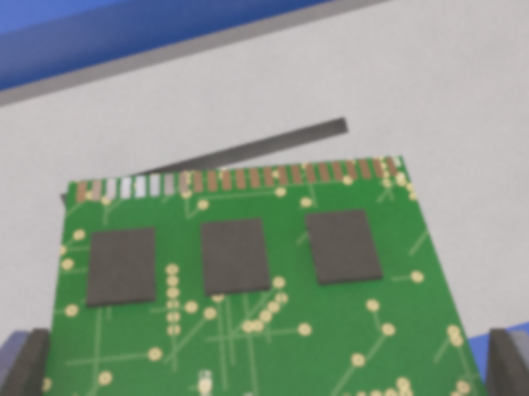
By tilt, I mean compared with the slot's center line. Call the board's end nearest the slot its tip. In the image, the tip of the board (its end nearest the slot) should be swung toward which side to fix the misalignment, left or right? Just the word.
right

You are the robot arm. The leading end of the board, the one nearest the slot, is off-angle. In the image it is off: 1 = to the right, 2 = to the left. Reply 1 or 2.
2

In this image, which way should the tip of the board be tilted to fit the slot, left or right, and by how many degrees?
Right, 1.8 degrees

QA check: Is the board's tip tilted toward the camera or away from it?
The tip is tilted 18.2° toward the camera.

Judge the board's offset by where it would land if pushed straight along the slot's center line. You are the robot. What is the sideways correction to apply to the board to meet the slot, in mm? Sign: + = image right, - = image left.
-5.2 mm

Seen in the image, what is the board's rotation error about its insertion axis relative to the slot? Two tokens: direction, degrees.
clockwise 13.8

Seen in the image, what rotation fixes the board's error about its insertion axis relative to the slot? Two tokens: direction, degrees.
anticlockwise 13.8

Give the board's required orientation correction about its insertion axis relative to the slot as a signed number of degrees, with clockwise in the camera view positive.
-13.8°

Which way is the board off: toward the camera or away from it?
Toward the camera, 7.7 mm.

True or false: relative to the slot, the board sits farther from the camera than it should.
False
